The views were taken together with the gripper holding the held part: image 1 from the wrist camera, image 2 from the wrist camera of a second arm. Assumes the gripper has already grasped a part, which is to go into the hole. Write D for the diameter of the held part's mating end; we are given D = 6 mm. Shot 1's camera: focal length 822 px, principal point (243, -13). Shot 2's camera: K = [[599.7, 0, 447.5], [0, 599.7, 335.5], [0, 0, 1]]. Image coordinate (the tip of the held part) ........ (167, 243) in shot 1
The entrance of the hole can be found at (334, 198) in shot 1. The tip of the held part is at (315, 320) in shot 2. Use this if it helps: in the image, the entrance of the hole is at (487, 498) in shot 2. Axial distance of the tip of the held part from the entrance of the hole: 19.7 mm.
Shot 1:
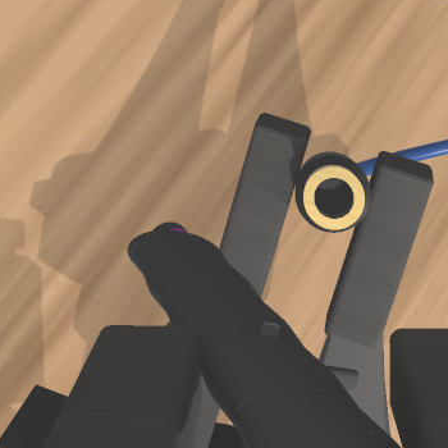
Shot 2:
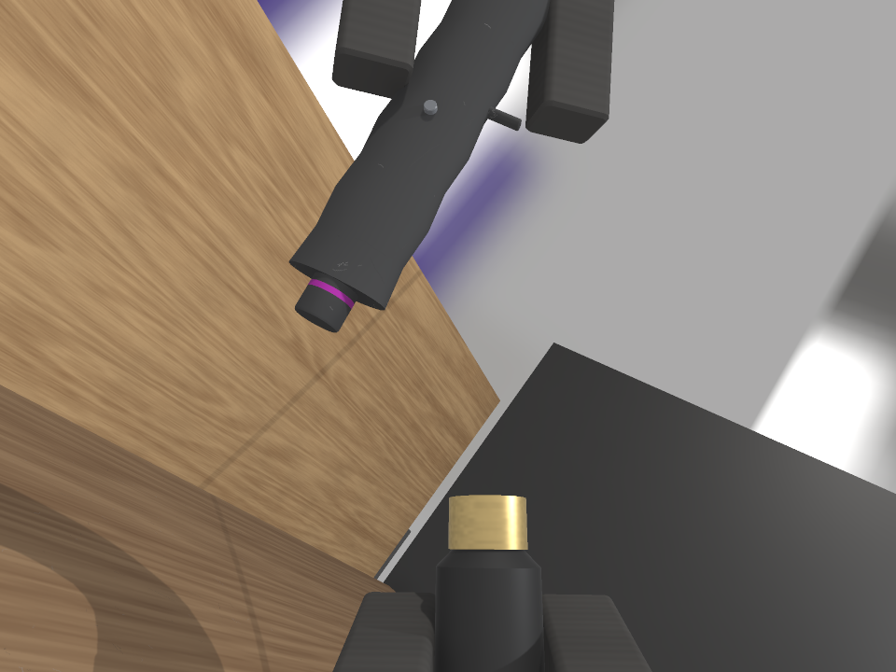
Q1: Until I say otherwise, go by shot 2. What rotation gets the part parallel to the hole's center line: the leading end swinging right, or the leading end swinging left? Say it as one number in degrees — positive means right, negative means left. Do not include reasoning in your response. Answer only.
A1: 26
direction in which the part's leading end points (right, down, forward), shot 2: [-0.45, 0.86, -0.24]
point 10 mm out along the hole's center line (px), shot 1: (335, 204)
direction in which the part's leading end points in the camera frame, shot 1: [-0.33, -0.04, 0.94]
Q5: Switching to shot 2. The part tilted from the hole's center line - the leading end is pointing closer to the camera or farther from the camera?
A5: farther
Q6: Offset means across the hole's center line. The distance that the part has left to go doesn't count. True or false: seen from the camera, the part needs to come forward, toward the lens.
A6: False
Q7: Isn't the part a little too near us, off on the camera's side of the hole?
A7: Yes
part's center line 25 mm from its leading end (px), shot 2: (412, 156)
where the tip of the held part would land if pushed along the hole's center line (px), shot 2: (300, 488)
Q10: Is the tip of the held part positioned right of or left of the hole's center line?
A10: left
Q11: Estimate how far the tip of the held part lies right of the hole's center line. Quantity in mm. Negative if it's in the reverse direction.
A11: -21.8
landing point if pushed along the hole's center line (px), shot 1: (188, 224)
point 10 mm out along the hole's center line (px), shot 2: (486, 419)
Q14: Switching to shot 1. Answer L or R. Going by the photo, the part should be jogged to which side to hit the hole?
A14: R
